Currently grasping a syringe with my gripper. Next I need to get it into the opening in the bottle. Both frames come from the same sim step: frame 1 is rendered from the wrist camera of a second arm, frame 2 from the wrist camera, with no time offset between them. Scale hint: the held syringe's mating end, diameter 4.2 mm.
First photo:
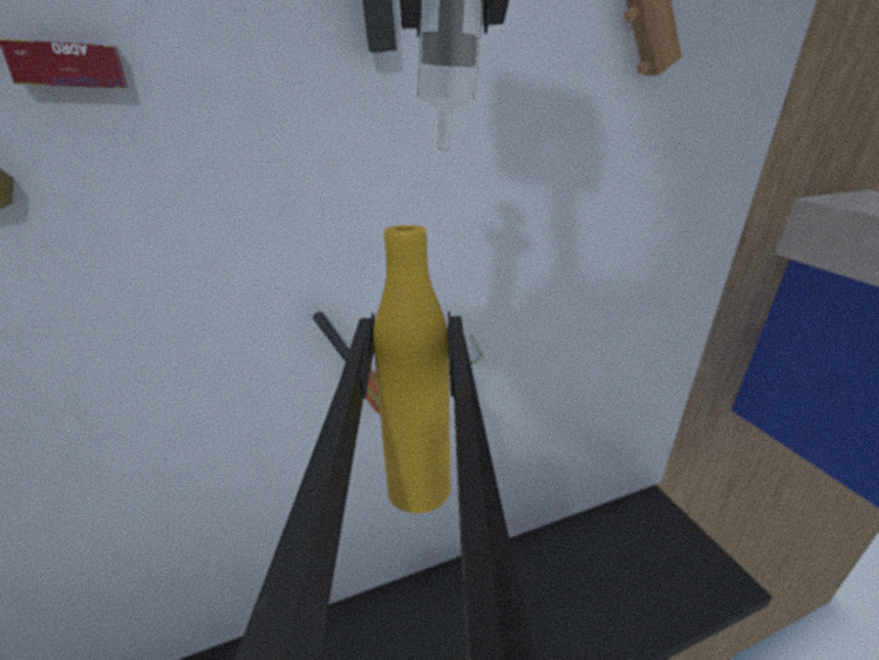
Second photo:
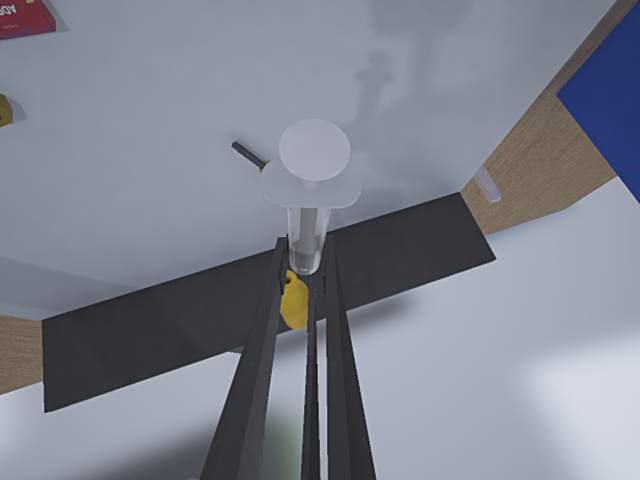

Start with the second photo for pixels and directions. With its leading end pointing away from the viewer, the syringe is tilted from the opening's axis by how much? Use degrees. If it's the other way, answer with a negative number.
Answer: +4
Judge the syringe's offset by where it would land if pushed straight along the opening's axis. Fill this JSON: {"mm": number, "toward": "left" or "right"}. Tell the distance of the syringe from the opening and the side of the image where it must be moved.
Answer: {"mm": 11, "toward": "left"}
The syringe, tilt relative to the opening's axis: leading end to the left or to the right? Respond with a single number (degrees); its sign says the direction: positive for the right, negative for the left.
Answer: -4
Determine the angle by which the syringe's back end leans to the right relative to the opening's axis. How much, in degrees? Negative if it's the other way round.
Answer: +4
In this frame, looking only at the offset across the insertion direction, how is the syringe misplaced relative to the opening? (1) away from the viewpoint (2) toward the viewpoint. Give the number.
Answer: 2
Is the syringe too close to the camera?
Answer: Yes.
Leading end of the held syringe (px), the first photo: [443, 149]
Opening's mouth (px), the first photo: [405, 228]
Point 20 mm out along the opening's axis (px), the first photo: [400, 151]
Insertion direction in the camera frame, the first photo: [0.02, 0.91, 0.42]
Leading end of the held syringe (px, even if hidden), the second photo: [303, 268]
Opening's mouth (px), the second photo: [286, 279]
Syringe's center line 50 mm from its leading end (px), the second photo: [307, 228]
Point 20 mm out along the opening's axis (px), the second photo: [282, 267]
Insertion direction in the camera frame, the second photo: [0.01, 0.42, 0.91]
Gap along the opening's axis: 20 mm
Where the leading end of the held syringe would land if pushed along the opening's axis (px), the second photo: [305, 280]
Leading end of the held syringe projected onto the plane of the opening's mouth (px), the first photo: [444, 227]
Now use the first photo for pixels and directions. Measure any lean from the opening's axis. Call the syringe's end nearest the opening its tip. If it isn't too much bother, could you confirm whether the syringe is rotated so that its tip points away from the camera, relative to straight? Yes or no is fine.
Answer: Yes
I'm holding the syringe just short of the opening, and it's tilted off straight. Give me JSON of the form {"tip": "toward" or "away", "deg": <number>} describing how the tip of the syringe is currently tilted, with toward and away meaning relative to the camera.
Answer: {"tip": "away", "deg": 3}
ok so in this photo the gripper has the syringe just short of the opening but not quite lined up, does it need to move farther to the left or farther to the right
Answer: farther to the left
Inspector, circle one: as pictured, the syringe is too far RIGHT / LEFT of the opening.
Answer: Right
